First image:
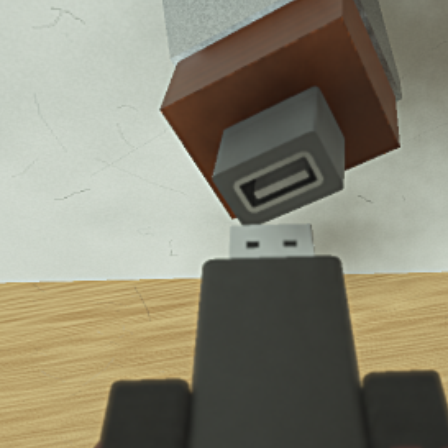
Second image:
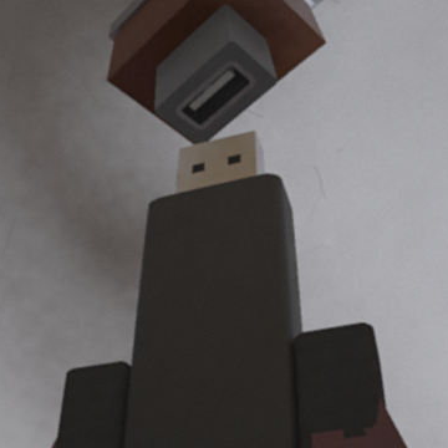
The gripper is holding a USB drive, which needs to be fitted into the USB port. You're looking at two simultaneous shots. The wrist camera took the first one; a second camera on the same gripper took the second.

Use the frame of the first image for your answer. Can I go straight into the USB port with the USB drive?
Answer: No. Tilt the USB drive's back end 5 degrees left and 4 degrees farther from the camera, pivoting on its leading end. Turn it 27 degrees counterclockwise, as seen from its back end. Then push it straight in.
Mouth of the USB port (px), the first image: (278, 182)
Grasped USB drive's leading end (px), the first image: (271, 237)
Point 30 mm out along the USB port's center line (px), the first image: (264, 299)
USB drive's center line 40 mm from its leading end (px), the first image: (277, 428)
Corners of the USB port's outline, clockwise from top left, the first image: (238, 185), (305, 155), (318, 180), (252, 208)
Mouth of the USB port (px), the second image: (215, 96)
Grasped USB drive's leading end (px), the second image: (221, 149)
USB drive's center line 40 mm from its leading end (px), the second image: (218, 390)
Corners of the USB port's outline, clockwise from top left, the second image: (180, 110), (231, 64), (251, 82), (200, 126)
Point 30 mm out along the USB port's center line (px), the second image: (227, 211)
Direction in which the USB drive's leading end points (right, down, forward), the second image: [0.02, -0.82, 0.57]
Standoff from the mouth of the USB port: 15.5 mm
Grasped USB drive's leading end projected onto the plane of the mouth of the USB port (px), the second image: (215, 96)
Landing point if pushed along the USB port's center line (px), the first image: (277, 182)
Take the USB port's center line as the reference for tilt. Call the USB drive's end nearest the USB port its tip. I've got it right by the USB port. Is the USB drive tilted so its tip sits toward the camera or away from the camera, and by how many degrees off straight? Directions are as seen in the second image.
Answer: Tip toward the camera, 5°
